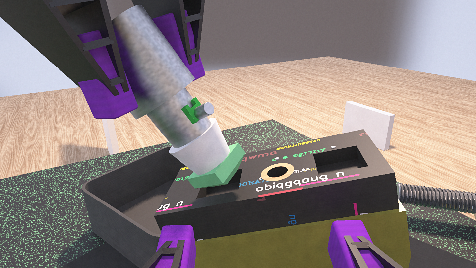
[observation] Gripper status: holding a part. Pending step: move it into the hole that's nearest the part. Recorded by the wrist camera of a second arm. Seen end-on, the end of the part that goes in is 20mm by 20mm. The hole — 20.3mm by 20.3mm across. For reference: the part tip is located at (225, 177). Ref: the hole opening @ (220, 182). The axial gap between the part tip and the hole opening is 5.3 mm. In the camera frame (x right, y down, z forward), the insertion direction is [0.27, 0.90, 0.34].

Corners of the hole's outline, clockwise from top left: (205, 176), (242, 168), (238, 190), (196, 198)
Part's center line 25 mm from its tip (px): (192, 135)
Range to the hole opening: 15.2 cm
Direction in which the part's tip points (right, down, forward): [0.56, 0.77, 0.29]
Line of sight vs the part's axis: 68°
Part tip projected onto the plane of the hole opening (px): (228, 187)
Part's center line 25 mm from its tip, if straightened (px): (208, 127)

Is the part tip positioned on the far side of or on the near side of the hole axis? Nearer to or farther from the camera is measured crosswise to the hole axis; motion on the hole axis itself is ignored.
Near side

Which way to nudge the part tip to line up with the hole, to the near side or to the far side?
Far side

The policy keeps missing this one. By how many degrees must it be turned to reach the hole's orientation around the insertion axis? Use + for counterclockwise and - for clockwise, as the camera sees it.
29°

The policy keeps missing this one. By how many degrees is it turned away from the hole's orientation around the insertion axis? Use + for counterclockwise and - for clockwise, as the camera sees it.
-29°

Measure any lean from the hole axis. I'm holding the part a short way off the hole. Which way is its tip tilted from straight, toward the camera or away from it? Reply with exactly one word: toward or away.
toward

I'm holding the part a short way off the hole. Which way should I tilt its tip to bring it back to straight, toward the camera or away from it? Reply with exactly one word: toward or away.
away

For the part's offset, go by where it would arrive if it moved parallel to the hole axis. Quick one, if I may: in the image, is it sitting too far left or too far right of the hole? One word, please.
right
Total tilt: 18°
